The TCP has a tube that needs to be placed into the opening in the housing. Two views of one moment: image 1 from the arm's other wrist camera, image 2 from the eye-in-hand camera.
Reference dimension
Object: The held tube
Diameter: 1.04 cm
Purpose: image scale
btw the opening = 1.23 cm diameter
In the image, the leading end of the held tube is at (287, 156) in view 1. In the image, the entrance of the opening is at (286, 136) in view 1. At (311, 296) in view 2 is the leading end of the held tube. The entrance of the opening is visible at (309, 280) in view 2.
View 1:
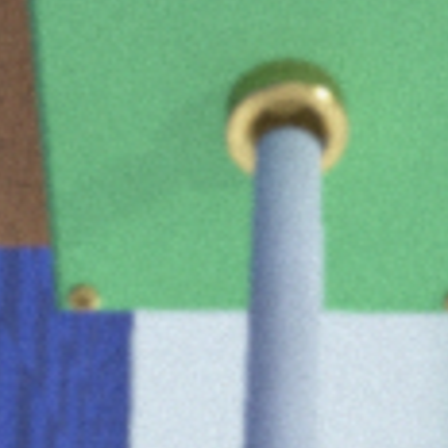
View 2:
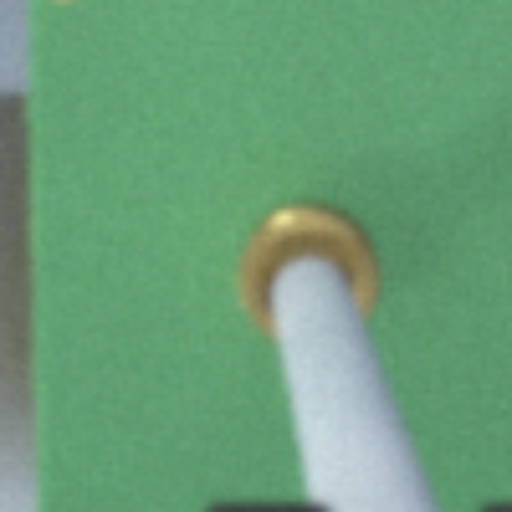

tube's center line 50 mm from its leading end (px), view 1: (284, 385)
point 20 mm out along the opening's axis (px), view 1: (291, 213)
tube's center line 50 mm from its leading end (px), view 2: (338, 391)
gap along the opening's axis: 6 mm
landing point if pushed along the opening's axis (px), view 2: (310, 286)
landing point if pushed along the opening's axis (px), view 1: (286, 132)

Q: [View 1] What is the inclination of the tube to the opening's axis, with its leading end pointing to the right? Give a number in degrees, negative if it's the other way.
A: +2

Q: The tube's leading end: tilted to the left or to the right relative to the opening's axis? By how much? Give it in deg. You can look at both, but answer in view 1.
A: right, 2°

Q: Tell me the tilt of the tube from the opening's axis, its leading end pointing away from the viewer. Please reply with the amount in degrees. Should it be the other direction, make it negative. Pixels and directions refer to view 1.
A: -1

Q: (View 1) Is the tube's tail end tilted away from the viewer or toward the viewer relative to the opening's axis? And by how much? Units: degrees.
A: away, 1°
